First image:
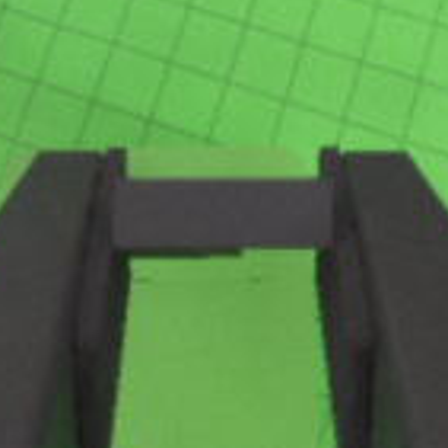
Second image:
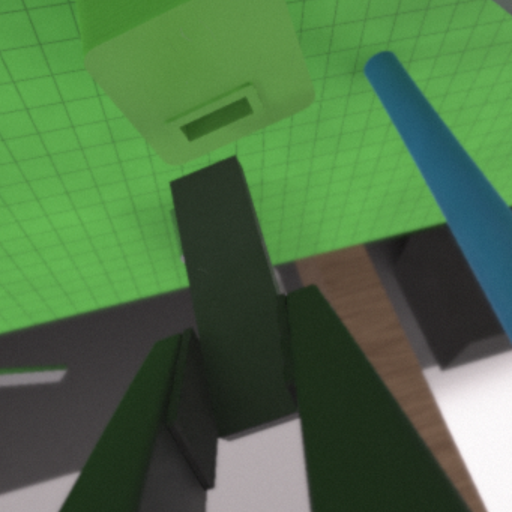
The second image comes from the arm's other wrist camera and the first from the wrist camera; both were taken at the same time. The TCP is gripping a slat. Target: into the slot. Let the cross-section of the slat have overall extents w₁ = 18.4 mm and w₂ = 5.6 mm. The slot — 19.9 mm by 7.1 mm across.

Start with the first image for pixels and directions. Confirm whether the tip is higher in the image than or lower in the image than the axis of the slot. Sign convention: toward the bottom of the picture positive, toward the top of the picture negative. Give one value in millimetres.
-0.3

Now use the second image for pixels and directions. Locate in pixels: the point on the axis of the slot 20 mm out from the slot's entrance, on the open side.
x=235, y=175

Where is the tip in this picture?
x=205, y=173

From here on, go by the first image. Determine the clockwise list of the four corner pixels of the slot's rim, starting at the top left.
x=112, y=210, x=242, y=208, x=243, y=257, x=111, y=259

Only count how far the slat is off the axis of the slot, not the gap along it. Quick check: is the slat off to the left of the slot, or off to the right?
It's off to the right.

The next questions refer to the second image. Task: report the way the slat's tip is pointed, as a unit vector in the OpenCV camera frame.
[-0.24, -0.78, 0.57]

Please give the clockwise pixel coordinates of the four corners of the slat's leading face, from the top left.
x=168, y=181, x=234, y=154, x=242, y=166, x=178, y=192

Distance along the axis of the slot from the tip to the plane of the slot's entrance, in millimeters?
15.2 mm

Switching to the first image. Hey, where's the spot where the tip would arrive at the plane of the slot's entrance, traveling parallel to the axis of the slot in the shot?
x=225, y=231

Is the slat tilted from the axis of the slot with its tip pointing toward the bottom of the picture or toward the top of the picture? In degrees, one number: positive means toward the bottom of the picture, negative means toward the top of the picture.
-1

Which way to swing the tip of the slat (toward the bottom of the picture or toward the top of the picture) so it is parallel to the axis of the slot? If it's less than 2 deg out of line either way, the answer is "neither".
neither

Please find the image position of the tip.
x=222, y=228

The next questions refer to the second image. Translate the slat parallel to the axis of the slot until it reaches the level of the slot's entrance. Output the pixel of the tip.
x=193, y=131

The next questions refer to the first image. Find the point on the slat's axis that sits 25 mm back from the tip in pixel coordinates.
x=222, y=223

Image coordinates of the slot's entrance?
x=177, y=233

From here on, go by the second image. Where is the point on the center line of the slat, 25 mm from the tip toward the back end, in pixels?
x=226, y=257

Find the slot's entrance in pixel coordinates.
x=217, y=119

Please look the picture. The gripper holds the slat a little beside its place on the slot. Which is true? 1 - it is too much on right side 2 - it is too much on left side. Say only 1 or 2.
2

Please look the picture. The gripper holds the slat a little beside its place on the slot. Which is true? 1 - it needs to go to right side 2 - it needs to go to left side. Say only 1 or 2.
1
